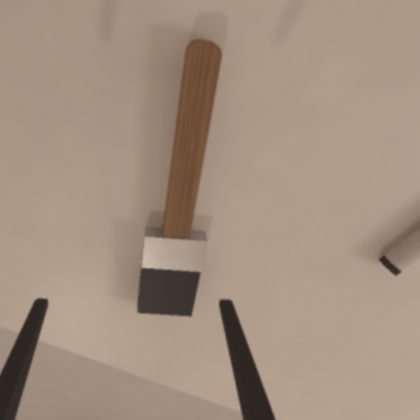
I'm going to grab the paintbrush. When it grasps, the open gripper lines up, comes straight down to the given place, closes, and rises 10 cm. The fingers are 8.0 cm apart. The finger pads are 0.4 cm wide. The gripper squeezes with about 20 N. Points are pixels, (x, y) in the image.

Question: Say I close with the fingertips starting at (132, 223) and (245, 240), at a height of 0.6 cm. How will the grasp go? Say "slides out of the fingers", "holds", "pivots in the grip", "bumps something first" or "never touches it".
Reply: holds
